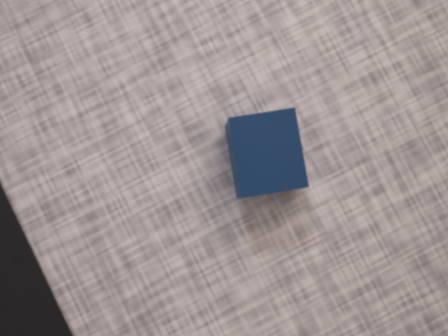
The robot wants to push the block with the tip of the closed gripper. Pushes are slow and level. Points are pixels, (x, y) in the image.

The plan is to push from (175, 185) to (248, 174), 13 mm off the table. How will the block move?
It slides, and turns counterclockwise by about 5° (seen from above).
